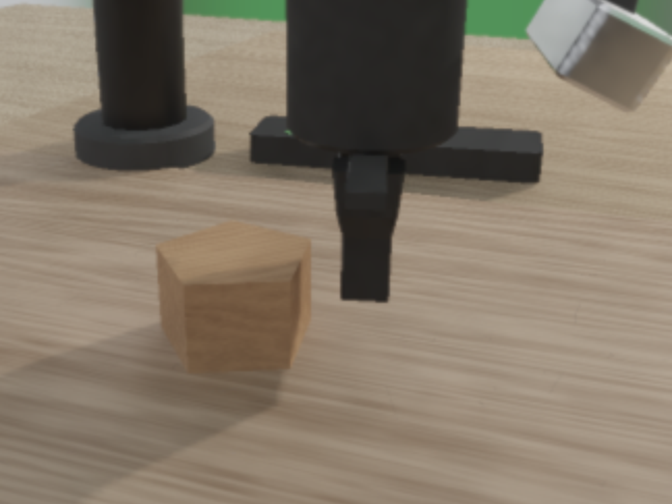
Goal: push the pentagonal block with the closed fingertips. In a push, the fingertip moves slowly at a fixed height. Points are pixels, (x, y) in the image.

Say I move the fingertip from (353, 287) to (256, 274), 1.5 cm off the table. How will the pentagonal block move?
It slides, and turns counterclockwise by about 35° (seen from above).
